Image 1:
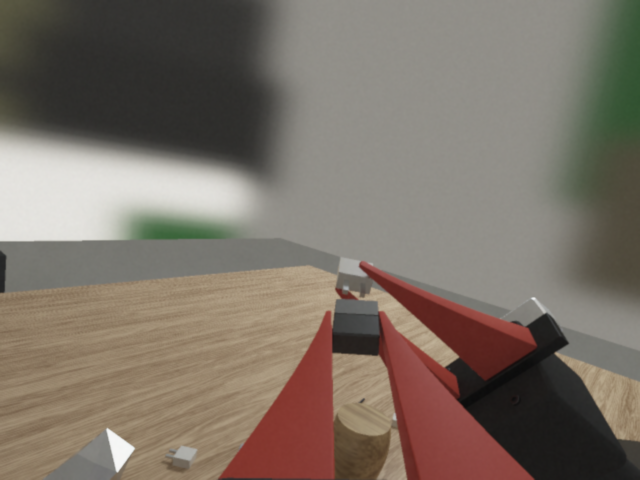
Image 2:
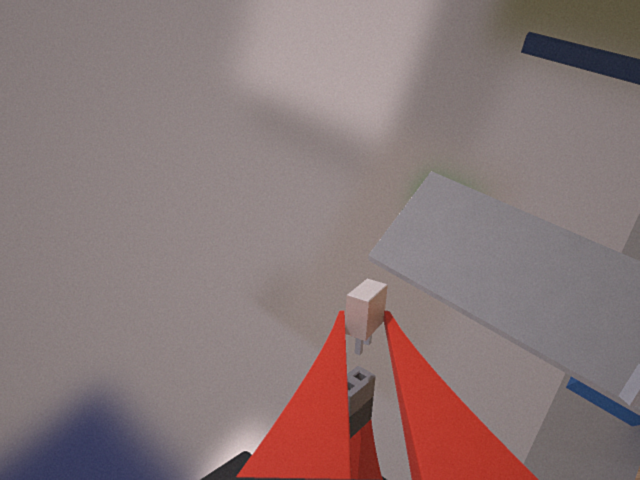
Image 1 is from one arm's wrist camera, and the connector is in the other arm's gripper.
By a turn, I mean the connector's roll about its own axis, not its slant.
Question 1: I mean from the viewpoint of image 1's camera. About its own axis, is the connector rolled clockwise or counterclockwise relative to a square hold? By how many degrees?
counterclockwise, 30°
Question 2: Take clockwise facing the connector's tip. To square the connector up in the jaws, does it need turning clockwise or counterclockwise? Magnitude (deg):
clockwise, 30°
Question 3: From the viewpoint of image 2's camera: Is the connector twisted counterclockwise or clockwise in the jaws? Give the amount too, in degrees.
clockwise, 30°
